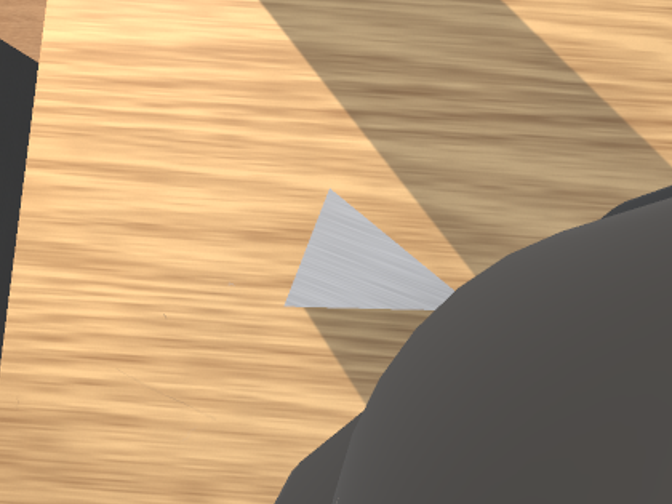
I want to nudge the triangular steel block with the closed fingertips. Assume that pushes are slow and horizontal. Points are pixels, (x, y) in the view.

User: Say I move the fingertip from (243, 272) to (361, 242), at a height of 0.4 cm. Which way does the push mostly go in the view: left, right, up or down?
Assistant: right

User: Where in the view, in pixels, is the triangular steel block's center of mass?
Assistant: (366, 269)

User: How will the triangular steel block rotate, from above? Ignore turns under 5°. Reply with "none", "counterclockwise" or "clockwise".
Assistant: clockwise
